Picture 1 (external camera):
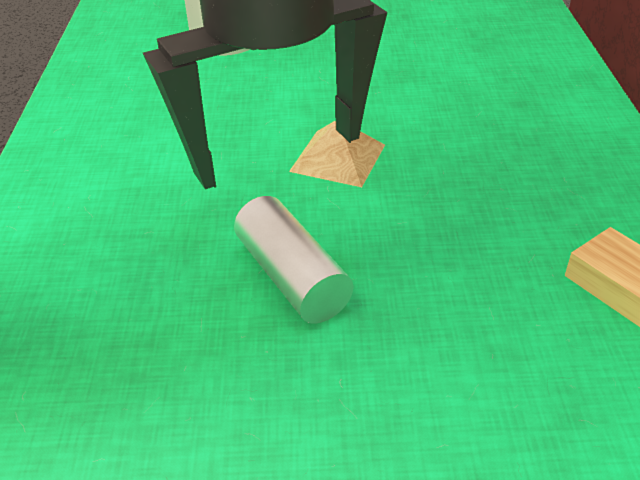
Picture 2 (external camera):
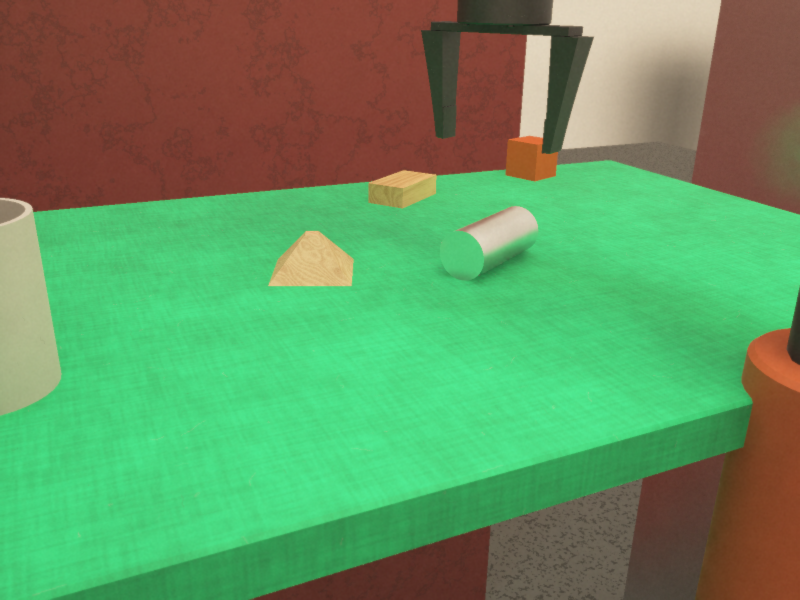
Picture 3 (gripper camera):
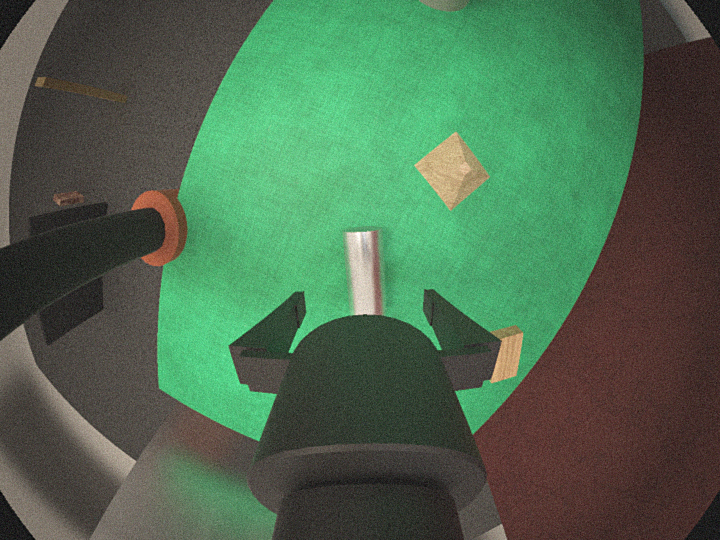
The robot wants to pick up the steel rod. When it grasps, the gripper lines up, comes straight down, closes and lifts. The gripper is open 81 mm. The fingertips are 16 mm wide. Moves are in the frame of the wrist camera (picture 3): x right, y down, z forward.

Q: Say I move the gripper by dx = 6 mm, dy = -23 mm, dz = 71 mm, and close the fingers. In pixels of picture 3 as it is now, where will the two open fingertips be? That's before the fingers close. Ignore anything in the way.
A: (327, 269) and (412, 267)

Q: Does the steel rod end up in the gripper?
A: Yes
